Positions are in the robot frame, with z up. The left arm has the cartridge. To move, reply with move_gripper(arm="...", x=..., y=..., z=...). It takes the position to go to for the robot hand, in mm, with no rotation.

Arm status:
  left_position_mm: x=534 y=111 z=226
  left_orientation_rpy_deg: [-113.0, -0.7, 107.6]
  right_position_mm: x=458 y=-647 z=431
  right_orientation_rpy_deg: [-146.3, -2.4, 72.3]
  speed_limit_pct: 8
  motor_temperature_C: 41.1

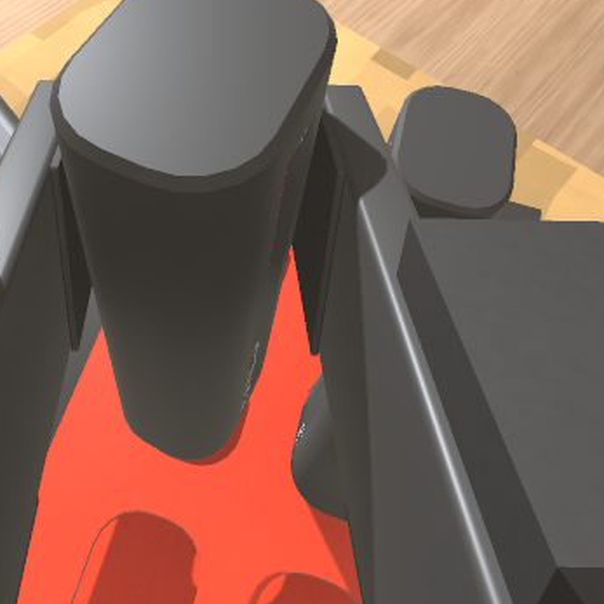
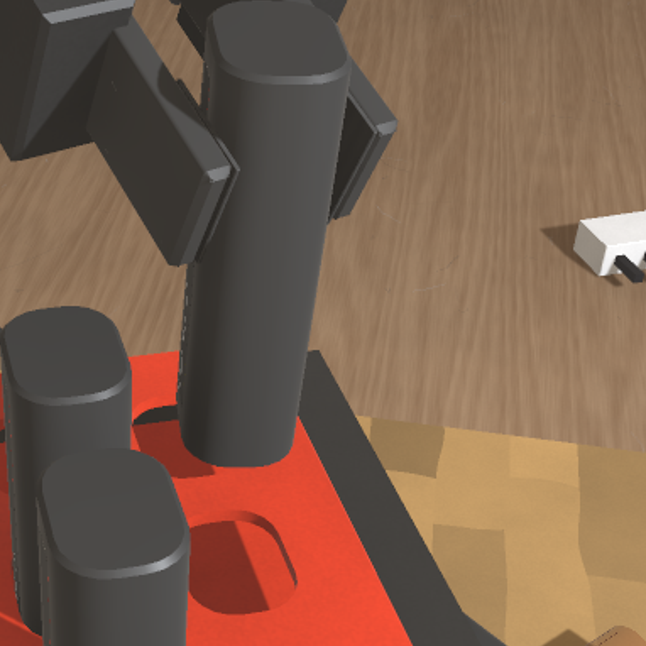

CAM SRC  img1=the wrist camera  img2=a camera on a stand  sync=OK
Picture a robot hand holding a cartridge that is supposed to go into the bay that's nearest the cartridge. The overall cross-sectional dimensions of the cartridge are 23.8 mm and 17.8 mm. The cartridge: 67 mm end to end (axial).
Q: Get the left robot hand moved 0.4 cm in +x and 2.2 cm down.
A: move_gripper(arm="left", x=538, y=111, z=204)

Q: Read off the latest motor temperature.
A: 41.1 C
